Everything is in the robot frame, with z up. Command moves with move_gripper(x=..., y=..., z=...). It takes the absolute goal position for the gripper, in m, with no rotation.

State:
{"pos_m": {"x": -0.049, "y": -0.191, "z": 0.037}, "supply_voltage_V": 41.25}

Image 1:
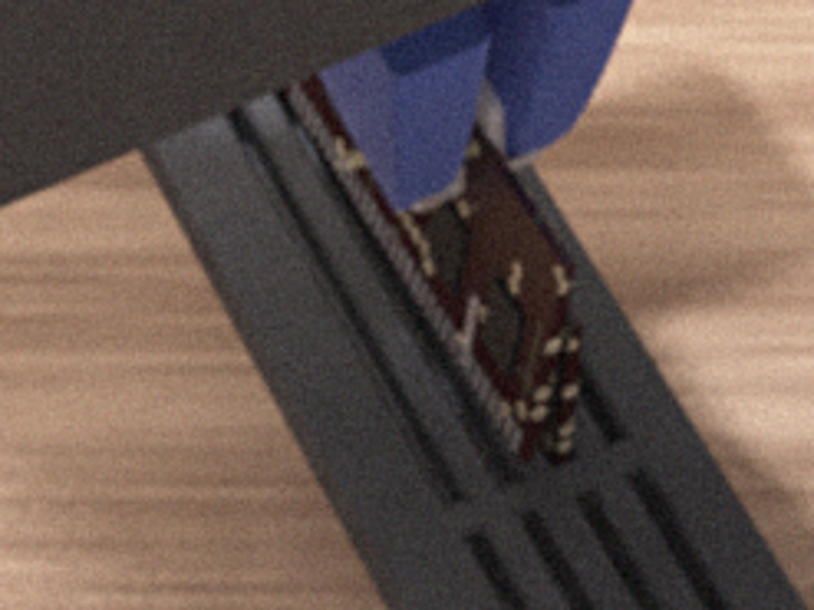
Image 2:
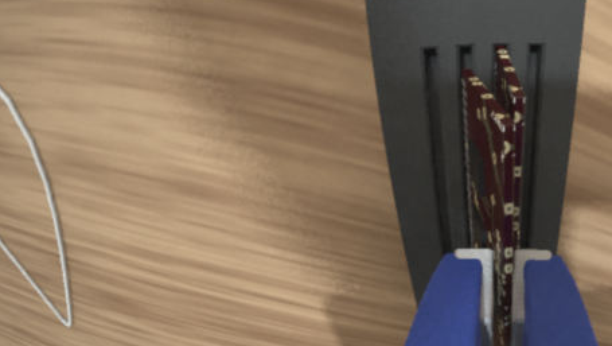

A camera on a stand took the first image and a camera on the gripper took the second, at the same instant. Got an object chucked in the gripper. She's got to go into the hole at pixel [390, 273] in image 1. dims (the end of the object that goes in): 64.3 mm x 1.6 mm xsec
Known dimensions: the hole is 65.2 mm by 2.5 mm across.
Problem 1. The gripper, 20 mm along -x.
move_gripper(x=-0.069, y=-0.191, z=0.037)
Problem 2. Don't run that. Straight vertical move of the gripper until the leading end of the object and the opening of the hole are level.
move_gripper(x=-0.049, y=-0.191, z=0.032)
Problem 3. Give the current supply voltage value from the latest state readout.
41.25 V
